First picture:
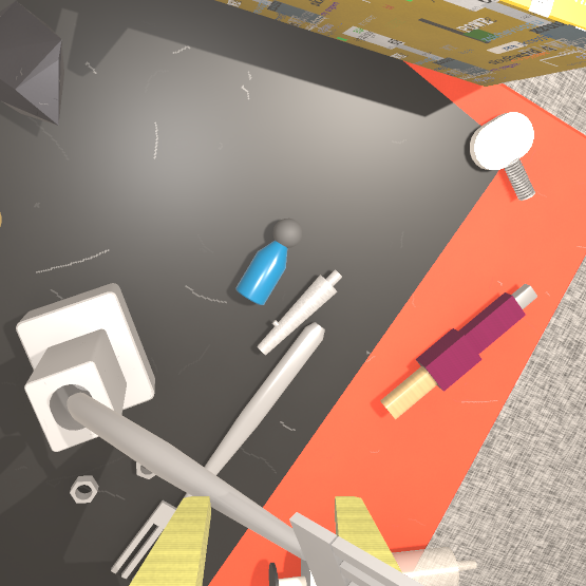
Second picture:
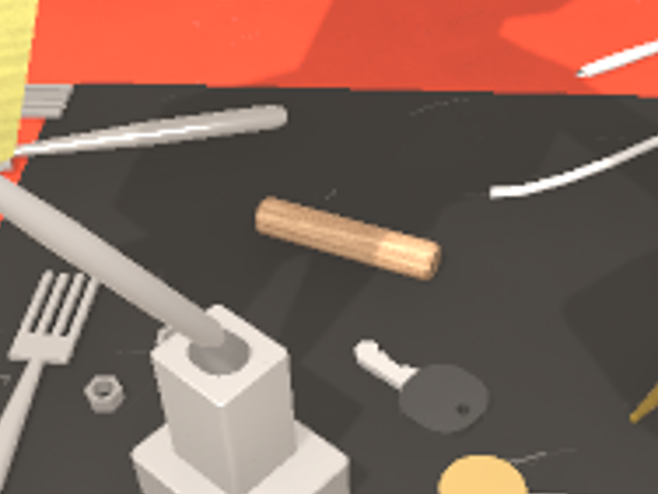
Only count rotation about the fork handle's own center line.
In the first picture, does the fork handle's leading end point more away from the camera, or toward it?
Away
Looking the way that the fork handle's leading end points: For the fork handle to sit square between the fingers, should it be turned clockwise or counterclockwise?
Clockwise
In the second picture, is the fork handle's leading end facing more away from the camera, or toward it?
Away
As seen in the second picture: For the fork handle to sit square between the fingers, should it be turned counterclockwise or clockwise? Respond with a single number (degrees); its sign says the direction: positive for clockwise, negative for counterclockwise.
23.3
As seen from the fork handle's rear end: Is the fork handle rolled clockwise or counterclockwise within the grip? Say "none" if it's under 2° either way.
Counterclockwise
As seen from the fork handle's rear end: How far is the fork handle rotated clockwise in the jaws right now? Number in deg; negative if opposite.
-23.3
